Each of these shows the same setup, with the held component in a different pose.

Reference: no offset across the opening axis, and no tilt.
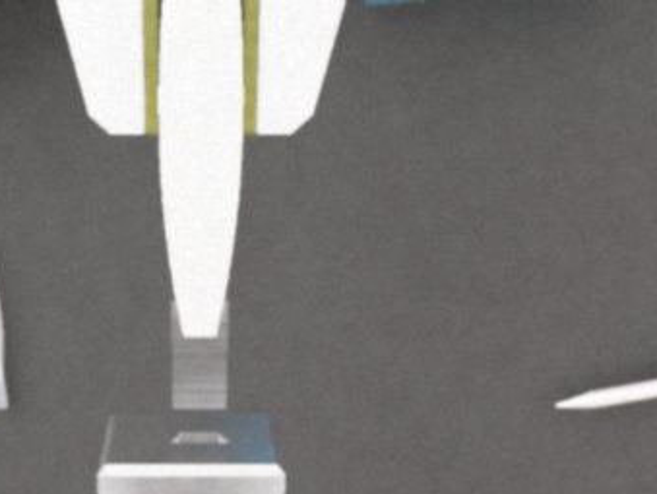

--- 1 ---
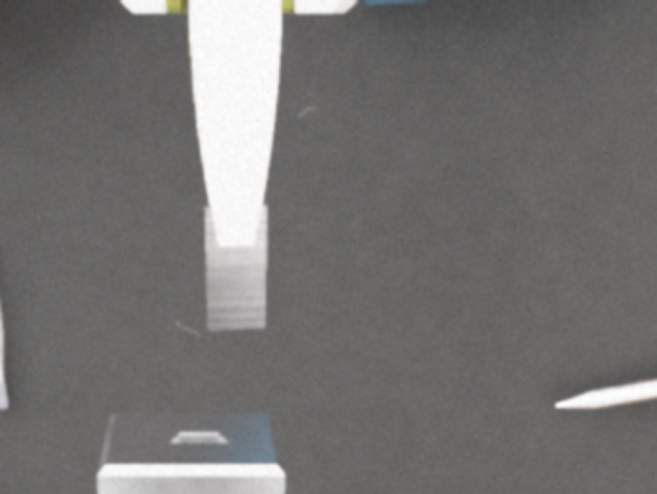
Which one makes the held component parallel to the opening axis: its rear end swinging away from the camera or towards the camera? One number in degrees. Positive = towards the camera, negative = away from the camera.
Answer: 0

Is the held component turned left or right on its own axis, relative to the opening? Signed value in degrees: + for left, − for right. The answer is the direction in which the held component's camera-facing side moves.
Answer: -2

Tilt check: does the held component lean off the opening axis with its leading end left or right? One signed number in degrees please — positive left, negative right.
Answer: -2
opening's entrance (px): (199, 438)
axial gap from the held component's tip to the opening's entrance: 12 mm

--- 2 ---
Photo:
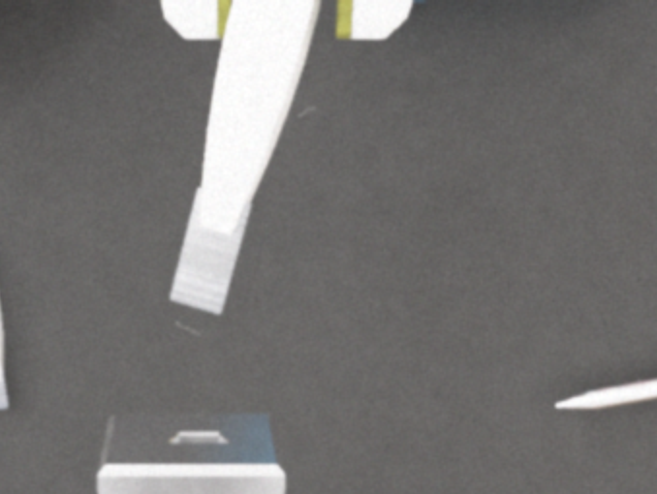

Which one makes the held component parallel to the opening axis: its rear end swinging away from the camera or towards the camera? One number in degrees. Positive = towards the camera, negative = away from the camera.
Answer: 10

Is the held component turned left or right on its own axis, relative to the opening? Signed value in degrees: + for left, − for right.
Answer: 12

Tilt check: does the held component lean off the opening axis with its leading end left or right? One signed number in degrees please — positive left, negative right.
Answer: 15
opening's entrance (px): (199, 438)
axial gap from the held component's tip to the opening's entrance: 11 mm

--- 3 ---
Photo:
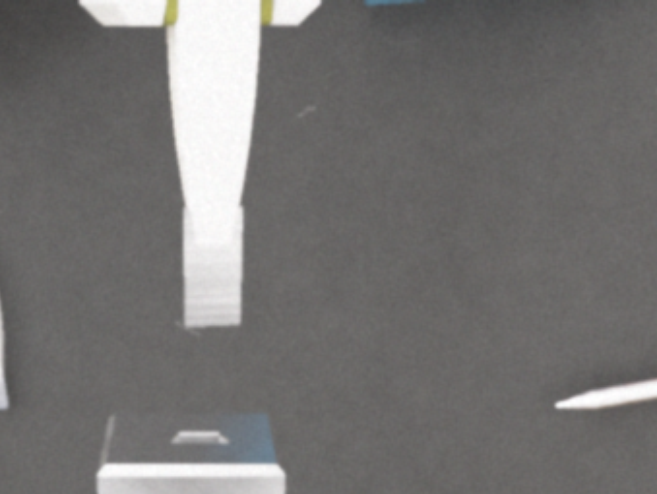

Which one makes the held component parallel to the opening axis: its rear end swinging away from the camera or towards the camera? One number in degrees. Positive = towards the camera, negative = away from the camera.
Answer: 2

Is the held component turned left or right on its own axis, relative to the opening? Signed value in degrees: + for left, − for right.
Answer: -8

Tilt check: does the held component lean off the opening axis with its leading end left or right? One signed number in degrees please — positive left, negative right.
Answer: 0
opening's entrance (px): (199, 438)
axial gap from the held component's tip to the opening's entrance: 11 mm

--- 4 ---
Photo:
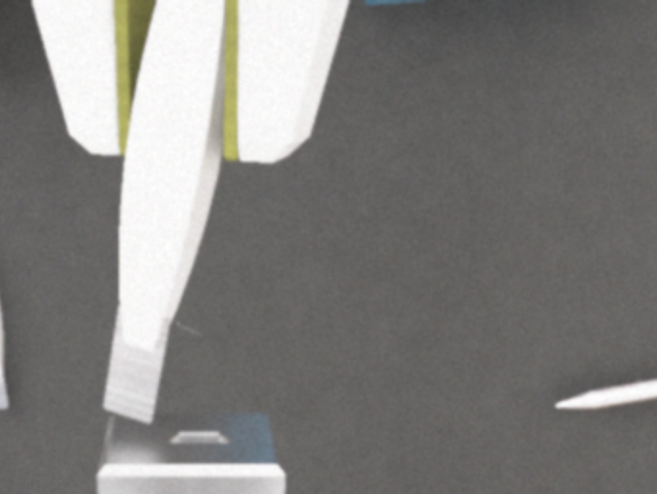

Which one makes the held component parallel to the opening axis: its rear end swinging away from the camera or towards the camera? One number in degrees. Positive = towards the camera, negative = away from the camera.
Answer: -1

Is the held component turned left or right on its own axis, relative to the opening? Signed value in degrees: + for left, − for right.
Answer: 20

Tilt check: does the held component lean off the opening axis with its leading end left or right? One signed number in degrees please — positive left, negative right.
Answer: 11
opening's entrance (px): (199, 438)
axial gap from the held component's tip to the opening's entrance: 2 mm

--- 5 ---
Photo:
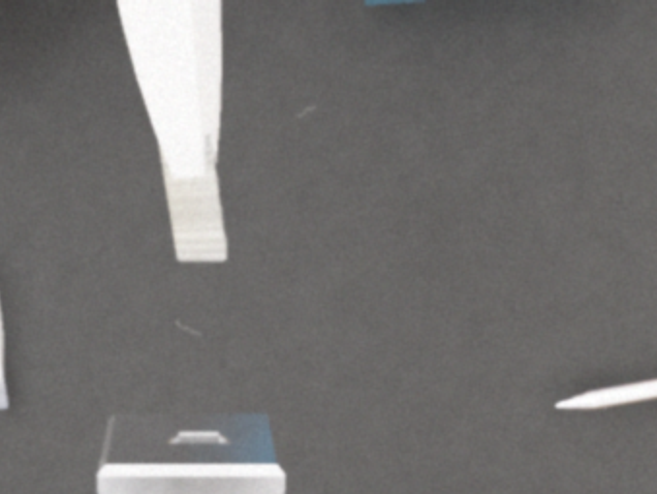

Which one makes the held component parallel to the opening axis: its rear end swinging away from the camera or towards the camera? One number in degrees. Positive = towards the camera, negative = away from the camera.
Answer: -2

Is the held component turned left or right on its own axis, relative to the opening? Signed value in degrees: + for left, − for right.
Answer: 30

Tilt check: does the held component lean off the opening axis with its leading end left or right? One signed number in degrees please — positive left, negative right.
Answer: -9
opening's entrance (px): (199, 438)
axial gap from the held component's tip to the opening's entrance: 16 mm

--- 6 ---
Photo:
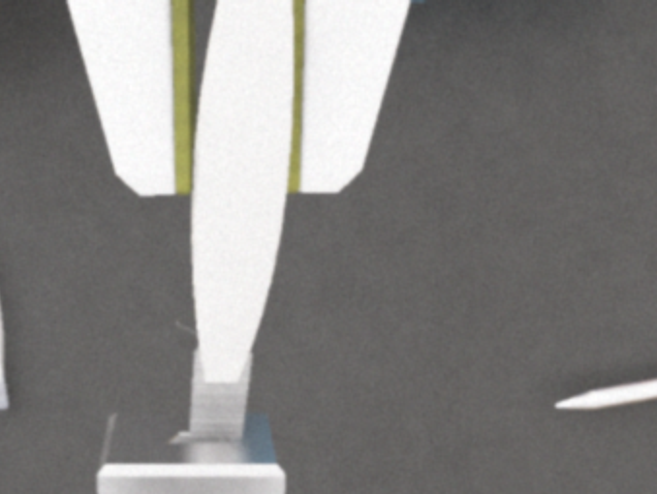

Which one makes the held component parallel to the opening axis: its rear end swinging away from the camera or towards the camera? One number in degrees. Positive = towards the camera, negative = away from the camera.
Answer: -19

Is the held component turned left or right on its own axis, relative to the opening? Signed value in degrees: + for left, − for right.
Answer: -3

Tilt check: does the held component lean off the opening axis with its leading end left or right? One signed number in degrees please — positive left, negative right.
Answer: 3
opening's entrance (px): (199, 438)
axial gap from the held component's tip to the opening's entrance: 0 mm

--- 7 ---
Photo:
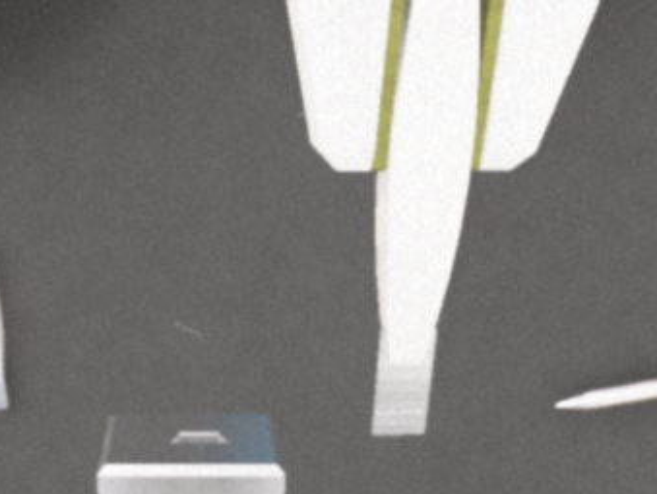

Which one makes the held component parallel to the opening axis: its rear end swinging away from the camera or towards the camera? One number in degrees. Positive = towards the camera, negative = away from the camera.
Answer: 2

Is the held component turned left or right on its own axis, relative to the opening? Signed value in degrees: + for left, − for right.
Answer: -2

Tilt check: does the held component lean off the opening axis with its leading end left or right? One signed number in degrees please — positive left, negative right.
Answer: -1
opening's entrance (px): (199, 438)
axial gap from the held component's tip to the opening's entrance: 1 mm
